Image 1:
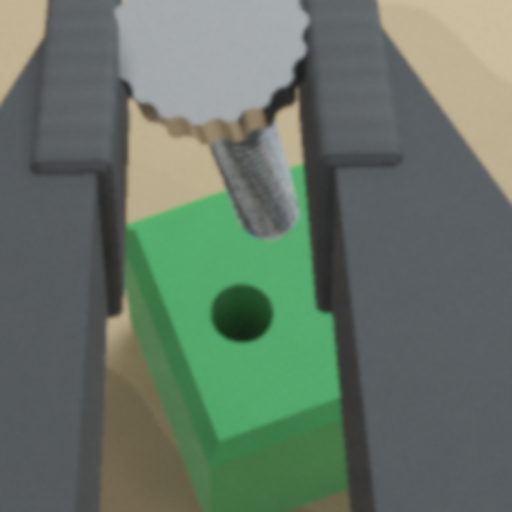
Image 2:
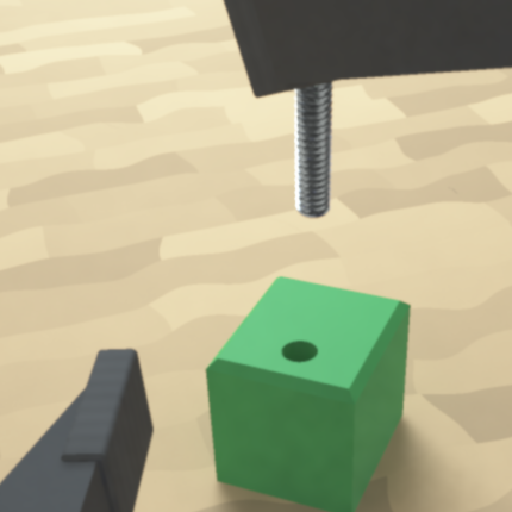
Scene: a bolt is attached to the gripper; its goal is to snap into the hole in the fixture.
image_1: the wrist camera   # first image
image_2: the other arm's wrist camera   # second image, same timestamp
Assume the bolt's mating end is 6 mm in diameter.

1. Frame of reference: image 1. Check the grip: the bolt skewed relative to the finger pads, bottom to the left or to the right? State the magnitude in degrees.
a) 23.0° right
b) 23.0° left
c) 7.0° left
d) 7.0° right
d
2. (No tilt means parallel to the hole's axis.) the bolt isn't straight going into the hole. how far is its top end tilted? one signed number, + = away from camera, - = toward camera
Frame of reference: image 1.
-7.3°
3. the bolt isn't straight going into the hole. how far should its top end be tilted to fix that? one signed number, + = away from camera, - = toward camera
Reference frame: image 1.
+7.3°
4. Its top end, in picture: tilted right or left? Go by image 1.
left
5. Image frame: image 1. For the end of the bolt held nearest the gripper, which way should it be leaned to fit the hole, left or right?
right
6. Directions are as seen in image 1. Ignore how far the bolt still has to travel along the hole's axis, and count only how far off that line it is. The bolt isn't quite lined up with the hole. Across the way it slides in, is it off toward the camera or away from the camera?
toward
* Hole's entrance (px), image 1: (241, 313)
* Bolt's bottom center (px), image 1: (267, 212)
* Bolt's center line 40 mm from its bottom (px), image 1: (212, 43)
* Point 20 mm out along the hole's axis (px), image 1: (242, 239)
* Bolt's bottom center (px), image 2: (313, 208)
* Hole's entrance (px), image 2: (299, 351)
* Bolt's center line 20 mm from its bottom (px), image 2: (313, 105)
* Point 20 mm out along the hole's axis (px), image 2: (297, 260)
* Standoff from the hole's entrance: 29.9 mm
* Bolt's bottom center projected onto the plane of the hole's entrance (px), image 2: (314, 349)
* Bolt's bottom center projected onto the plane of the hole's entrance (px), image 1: (263, 327)
